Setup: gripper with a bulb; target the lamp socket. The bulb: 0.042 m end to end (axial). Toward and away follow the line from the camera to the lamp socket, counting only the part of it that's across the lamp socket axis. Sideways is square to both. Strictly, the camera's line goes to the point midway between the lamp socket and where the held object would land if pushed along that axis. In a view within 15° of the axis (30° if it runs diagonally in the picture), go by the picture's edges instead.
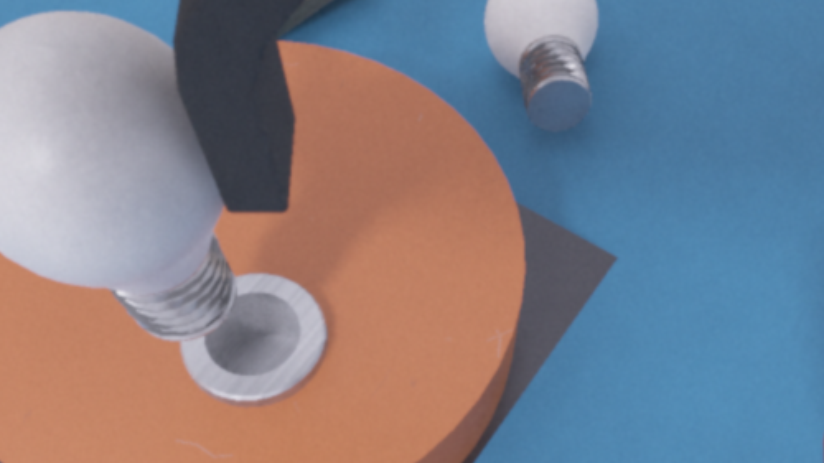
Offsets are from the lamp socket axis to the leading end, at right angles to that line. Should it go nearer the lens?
No

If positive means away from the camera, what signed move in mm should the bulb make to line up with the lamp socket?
+2.0 mm

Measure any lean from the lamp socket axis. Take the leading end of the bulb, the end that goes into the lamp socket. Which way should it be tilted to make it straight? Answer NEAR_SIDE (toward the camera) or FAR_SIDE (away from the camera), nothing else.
NEAR_SIDE

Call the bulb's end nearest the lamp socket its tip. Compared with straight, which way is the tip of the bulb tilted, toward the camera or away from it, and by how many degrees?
Away from the camera, 4°

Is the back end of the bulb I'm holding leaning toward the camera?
Yes.

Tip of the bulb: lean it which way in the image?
Left

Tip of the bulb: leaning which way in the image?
Right

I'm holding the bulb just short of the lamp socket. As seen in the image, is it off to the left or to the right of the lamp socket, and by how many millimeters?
To the left, 6.1 mm

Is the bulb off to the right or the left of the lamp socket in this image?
The left
